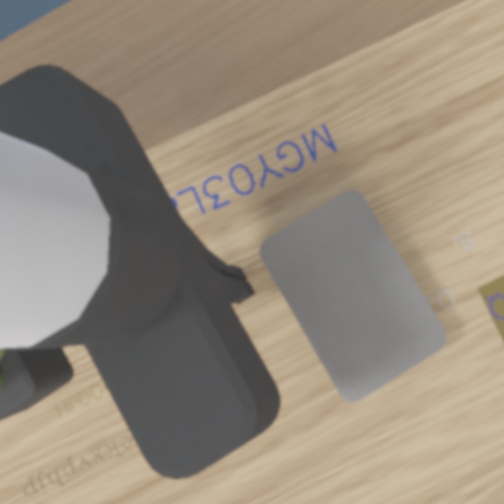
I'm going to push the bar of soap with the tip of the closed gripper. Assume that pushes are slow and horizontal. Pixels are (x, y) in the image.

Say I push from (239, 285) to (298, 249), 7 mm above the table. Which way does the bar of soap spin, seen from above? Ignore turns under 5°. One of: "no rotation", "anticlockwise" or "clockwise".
clockwise
